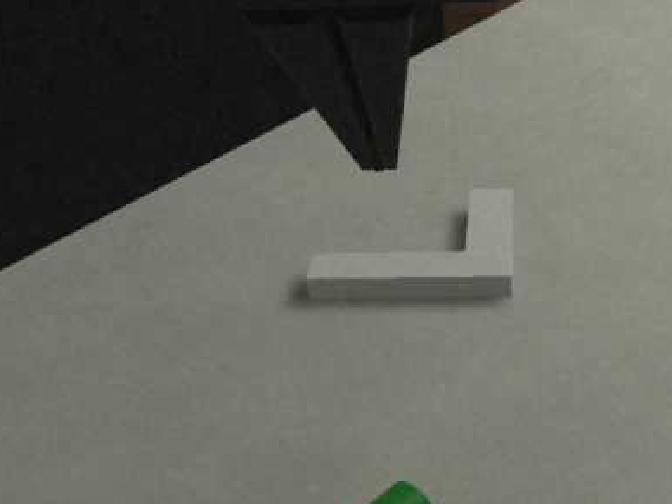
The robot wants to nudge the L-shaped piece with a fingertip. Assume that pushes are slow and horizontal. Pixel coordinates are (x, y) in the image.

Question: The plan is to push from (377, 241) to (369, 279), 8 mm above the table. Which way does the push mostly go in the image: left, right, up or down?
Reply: down

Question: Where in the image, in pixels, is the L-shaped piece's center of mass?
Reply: (443, 256)

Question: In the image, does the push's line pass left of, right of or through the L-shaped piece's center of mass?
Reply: Left of it

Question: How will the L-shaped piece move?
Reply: It slides, and turns counterclockwise by about 25° (seen from above).
